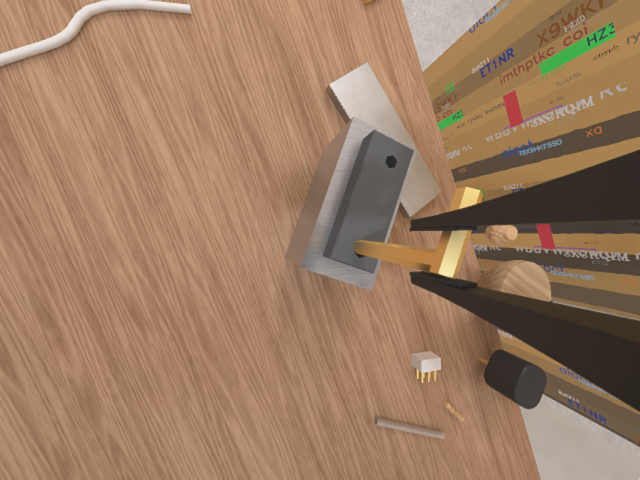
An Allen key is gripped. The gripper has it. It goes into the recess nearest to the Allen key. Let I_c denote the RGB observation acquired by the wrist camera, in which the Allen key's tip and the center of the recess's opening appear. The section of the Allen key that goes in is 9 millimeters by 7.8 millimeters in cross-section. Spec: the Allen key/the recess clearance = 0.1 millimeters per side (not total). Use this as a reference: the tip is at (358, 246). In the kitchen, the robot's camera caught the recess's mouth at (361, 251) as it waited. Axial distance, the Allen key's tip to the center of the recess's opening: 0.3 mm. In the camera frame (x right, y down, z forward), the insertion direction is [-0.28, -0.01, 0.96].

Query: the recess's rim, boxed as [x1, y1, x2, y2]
[355, 244, 367, 257]

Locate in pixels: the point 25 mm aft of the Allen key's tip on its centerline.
(377, 250)

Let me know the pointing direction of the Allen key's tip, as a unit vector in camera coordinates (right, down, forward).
[-0.27, -0.03, 0.96]

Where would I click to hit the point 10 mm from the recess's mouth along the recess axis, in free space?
(368, 252)

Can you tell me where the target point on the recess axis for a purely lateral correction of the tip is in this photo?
(361, 251)

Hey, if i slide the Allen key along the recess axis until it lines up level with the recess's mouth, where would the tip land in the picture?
(358, 246)

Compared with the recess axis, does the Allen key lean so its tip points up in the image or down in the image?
Up

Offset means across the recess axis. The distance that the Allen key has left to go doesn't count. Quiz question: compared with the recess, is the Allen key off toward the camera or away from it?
Toward it

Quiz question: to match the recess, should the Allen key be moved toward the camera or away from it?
Away from it

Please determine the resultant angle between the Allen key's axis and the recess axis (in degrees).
2
